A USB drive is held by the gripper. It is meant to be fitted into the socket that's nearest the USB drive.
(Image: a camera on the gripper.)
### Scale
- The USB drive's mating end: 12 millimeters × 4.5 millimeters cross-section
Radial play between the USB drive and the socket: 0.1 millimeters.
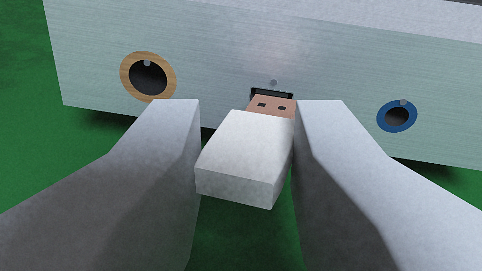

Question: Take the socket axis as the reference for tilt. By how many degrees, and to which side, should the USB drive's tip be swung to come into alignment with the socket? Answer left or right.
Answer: 12 degrees, left

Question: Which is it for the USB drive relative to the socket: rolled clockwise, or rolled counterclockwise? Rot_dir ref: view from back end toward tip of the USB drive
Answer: Counterclockwise

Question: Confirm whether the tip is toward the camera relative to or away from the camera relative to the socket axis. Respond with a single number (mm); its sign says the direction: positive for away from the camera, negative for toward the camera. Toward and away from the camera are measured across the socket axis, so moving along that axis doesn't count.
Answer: -3

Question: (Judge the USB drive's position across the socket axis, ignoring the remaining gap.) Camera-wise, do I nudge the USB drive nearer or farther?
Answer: farther

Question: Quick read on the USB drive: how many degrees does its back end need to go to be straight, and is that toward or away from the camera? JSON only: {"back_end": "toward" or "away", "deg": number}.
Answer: {"back_end": "away", "deg": 2}
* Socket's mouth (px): (271, 97)
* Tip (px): (276, 104)
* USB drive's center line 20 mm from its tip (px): (255, 143)
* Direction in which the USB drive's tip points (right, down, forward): [0.31, -0.52, 0.80]
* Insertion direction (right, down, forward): [0.12, -0.58, 0.80]
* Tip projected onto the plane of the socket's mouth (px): (278, 87)
